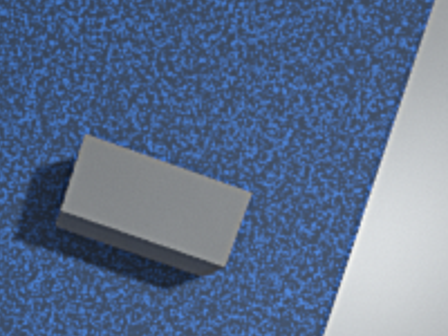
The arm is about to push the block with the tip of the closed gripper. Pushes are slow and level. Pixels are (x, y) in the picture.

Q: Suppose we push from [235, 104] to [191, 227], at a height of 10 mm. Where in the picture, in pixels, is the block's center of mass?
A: [148, 210]

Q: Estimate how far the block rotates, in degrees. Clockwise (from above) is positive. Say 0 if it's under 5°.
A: 39
